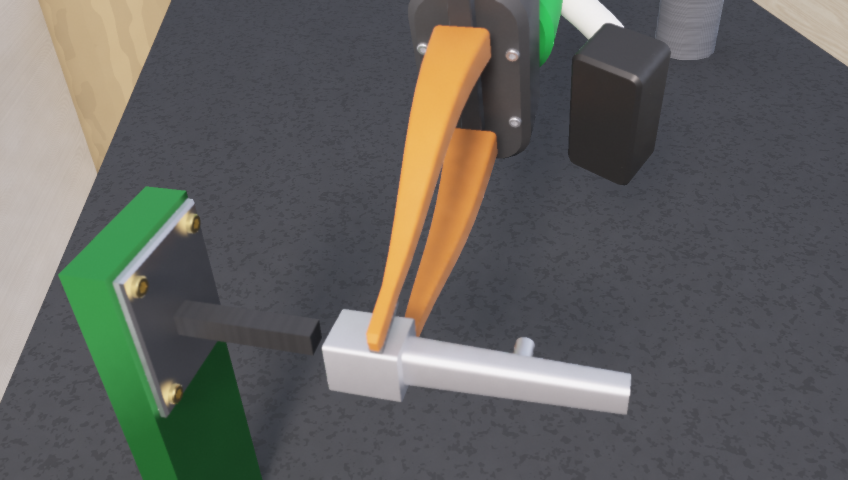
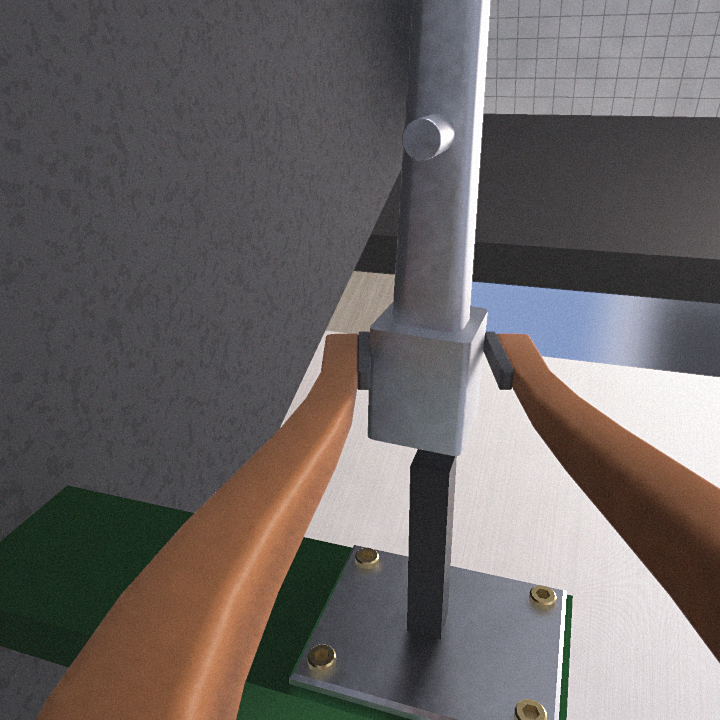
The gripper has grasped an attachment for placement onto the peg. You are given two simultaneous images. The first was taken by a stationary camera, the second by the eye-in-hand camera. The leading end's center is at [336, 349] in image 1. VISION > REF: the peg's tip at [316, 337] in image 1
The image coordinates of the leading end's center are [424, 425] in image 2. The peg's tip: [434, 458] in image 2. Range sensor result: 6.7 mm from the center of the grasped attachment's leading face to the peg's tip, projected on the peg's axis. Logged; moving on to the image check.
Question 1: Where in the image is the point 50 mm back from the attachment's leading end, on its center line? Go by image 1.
[497, 374]
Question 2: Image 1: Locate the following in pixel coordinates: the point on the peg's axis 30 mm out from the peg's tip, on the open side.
[410, 351]
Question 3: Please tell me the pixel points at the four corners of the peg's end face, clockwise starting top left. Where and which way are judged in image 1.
[319, 319], [322, 338], [313, 355], [309, 336]
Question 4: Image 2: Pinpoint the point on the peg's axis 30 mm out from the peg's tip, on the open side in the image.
[439, 320]
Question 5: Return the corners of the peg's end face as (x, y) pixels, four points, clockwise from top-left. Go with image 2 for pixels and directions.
[419, 444], [457, 451], [449, 473], [410, 466]
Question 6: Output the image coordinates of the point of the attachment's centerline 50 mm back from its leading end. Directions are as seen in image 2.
[440, 166]
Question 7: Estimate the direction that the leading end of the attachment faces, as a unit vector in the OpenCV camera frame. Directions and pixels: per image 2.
[-0.02, 0.91, 0.42]
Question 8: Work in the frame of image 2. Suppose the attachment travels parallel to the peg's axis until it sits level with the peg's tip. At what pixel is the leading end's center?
[423, 453]
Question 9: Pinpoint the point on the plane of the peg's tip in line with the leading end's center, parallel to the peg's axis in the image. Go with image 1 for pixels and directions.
[315, 346]
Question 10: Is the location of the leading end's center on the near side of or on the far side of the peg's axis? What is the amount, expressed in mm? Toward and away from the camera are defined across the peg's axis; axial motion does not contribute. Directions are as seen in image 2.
far side, 1.7 mm
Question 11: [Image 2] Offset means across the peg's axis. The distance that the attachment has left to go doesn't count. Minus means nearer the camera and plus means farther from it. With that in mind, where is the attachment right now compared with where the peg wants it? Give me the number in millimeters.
+1.7 mm
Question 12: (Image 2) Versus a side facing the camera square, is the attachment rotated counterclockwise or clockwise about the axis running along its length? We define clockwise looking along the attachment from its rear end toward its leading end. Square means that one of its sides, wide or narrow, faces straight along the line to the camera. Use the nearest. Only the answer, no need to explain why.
clockwise
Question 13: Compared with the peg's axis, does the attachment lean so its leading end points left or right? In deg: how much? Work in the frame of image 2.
left, 1.7°
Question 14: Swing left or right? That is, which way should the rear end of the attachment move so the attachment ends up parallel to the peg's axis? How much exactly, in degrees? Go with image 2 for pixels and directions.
left, 1.7°
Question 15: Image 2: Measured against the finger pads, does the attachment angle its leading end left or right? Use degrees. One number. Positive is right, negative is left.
-1.0
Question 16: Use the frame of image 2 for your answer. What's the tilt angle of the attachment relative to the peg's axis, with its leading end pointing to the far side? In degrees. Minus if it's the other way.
-1.2
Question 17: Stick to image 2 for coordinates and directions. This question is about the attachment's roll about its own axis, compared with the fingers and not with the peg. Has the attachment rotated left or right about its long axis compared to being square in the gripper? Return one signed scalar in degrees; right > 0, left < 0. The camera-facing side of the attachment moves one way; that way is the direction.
-19.2
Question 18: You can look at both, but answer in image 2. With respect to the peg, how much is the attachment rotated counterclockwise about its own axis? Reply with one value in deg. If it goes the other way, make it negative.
-1.2
